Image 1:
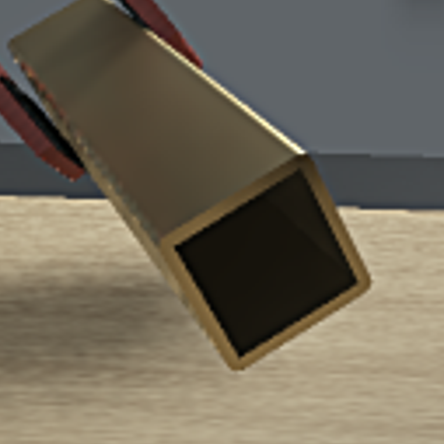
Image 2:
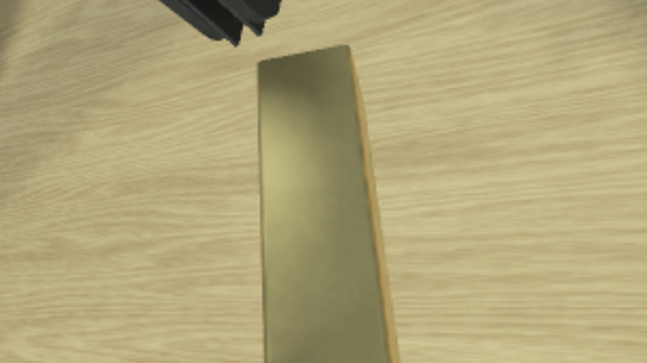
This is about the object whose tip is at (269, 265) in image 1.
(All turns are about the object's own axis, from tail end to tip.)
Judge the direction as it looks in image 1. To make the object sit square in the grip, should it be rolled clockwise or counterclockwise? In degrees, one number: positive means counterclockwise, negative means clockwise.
12
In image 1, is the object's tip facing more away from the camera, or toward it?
Toward
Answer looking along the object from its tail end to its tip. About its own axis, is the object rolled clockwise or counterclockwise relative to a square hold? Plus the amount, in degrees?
Counterclockwise, 12 degrees
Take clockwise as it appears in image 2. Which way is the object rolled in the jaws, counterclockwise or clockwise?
Counterclockwise
